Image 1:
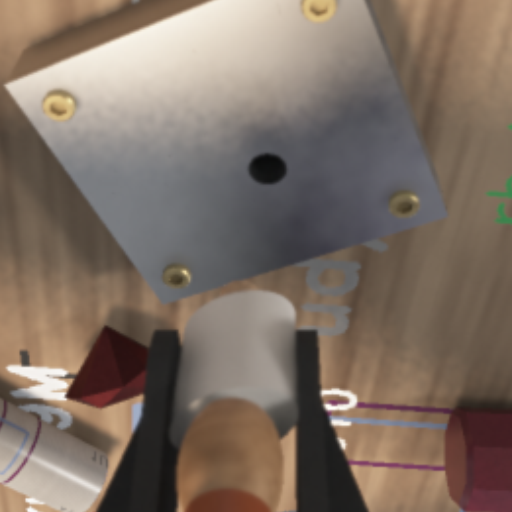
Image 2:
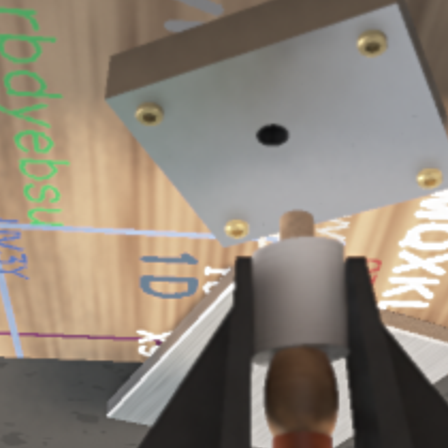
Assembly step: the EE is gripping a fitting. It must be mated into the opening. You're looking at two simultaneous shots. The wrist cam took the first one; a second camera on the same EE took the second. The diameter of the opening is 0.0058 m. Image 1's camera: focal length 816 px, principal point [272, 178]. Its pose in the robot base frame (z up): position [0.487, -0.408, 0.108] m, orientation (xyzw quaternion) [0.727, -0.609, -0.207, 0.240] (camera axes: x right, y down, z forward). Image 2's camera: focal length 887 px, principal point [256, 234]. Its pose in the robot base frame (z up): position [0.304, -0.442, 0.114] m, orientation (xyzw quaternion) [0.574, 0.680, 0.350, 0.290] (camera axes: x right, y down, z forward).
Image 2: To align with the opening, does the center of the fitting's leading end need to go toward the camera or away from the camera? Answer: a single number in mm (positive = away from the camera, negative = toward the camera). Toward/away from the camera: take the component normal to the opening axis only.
5
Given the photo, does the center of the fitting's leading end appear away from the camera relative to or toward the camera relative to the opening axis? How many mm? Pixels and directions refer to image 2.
Toward, 5 mm
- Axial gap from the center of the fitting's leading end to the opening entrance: 21 mm
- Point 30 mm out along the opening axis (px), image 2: [276, 281]
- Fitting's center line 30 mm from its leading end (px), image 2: [301, 407]
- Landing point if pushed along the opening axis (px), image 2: [292, 116]
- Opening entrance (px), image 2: [272, 135]
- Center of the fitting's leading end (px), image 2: [296, 218]
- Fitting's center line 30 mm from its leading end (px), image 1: [230, 481]
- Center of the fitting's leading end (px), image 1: [240, 295]
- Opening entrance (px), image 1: [267, 169]
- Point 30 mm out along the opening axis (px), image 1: [264, 319]
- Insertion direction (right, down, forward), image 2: [-0.01, -0.81, 0.59]
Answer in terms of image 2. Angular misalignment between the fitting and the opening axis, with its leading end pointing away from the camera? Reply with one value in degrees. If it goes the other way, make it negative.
-8
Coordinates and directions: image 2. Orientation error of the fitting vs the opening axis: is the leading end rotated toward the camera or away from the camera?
Toward
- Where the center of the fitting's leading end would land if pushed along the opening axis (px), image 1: [246, 194]
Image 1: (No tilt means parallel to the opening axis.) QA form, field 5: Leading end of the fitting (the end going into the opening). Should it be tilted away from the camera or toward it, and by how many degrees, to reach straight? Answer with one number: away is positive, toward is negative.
-8°
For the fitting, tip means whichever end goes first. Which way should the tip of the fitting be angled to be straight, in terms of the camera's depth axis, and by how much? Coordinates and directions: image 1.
Toward the camera, 8°
